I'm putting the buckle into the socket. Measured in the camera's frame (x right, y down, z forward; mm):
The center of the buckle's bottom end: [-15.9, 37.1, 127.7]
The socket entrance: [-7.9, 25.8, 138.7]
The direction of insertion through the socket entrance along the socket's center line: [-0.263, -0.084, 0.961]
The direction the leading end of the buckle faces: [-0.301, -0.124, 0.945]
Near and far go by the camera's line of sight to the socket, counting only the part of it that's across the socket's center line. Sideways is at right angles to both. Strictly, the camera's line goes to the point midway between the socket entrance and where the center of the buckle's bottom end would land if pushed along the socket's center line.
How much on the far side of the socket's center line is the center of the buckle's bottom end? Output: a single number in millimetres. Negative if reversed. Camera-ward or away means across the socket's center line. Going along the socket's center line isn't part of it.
4
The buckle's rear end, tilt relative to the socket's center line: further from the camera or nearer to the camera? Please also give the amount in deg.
3 degrees further
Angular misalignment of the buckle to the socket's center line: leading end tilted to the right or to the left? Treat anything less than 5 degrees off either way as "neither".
neither
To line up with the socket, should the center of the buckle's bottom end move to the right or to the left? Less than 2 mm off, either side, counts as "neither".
Right
